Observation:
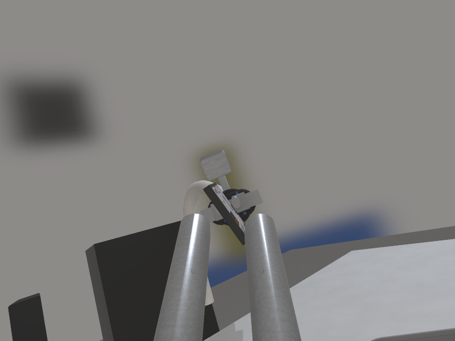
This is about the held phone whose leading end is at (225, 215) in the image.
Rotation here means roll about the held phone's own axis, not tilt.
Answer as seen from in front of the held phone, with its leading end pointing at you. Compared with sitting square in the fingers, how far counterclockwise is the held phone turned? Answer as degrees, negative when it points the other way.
14.5
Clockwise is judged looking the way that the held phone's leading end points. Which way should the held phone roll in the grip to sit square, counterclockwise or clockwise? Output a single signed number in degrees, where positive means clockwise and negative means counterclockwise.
-14.5
